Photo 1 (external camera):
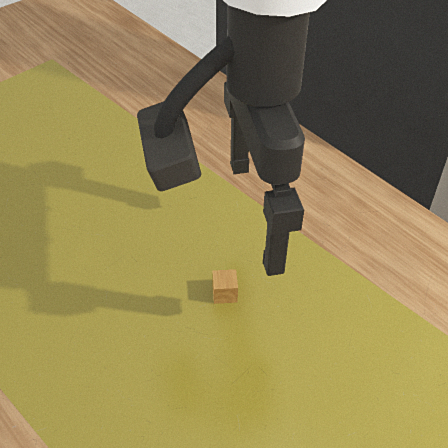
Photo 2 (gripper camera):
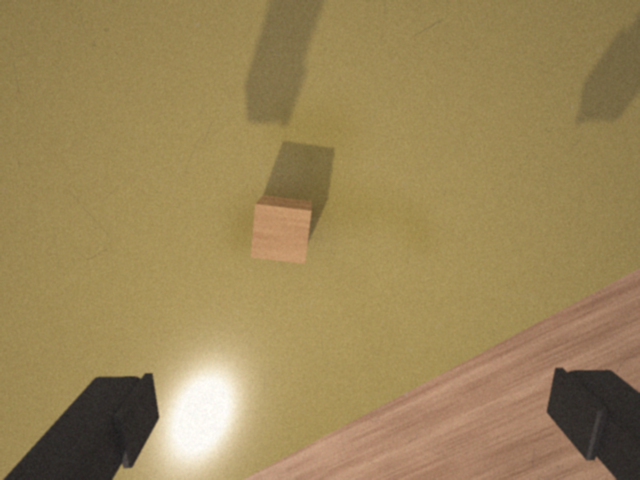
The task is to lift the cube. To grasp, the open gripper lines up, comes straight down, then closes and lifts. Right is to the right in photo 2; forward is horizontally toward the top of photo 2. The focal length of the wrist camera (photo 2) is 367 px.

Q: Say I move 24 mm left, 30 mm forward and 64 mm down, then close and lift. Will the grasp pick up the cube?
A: Yes.

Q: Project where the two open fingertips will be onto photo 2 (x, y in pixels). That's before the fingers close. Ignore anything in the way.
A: [153, 227] and [409, 225]

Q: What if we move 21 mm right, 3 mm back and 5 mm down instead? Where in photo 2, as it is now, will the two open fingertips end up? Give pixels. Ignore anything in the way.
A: [239, 391] and [609, 386]

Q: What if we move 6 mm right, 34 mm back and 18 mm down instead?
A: [208, 442] and [517, 437]
